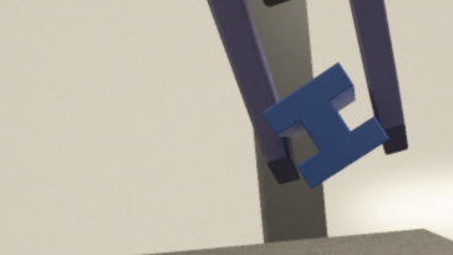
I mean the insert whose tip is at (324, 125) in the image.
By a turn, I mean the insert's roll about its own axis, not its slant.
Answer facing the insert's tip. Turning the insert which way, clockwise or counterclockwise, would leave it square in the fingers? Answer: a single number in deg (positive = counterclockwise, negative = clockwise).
-17

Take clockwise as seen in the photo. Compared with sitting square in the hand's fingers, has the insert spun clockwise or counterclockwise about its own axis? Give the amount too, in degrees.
17 degrees counterclockwise

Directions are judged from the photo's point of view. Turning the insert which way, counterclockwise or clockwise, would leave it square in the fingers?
clockwise

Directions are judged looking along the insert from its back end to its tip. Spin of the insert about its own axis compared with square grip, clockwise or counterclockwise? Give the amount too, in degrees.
17 degrees clockwise
